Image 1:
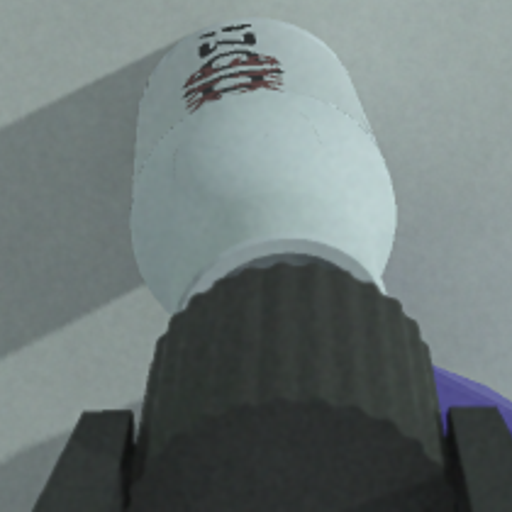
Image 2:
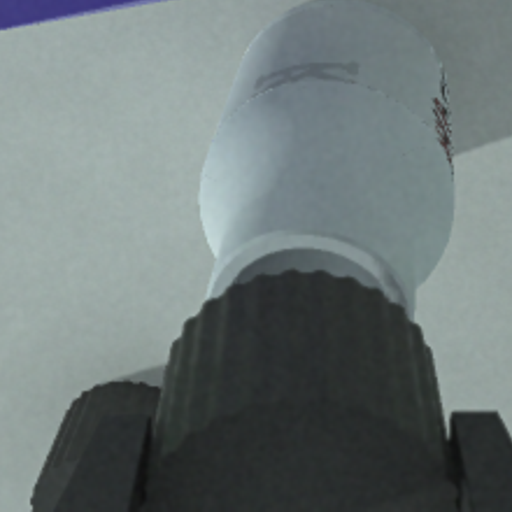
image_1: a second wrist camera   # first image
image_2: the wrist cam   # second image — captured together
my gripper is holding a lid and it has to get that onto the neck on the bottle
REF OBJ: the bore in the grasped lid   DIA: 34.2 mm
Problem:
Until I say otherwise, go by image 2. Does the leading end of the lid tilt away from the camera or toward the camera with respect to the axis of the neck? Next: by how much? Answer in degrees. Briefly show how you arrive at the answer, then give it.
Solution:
Leading end at (300, 384)
20 mm back along its center line: (300, 503)
If it were straight, that would be at (282, 508)
The difference has a component of 7.1 px toward the camera
At about 6.02 px/mm, that's 7.1 / 6.02 = 1.2 mm
Its rear end leans asin(1.2 / 20) = 3° that way, so its leading end points away from the camera
Answer: Away, 3°
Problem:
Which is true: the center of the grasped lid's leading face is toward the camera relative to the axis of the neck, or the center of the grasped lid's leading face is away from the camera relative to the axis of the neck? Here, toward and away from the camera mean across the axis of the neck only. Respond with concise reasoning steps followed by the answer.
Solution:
Image 2: leading end at (300, 384), neck at (308, 320)
Image 1: leading end at (291, 382), neck at (283, 332)
Let g be the gap along the axis, d the offset away from image 2's camera, and s the offset to the right in image 2
s ≈ 0.2 mm
In image 2 it looks 8.6 mm out along the axis: 0.66 g + 0.75 d = 8.6
In image 1 it looks 6.4 mm out along the axis: 0.6 g - 0.77 d - 0.2 s = 6.4
Solving: g = 12.0 mm, d = 0.9 mm
Answer: Away
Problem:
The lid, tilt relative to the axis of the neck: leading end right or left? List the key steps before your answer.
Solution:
Leading end at (300, 384)
20 mm back along its center line: (300, 503)
If it were straight, that would be at (282, 508)
The difference has a component of 17.0 px right
At about 8.21 px/mm, that's 17.0 / 8.21 = 2.1 mm
Its rear end leans asin(2.1 / 20) = 6° that way, so its leading end points left
Answer: Left
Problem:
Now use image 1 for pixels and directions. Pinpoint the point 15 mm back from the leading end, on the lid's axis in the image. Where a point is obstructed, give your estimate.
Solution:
(291, 473)
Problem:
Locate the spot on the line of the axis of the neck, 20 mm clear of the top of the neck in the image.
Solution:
(299, 432)
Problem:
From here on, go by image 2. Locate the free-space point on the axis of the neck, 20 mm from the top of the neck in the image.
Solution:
(293, 424)
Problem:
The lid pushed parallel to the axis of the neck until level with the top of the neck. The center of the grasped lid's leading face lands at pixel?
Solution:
(309, 325)
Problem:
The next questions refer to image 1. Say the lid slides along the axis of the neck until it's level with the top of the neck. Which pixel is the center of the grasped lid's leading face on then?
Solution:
(282, 326)
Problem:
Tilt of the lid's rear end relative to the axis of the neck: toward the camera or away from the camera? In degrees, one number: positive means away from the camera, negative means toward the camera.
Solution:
2
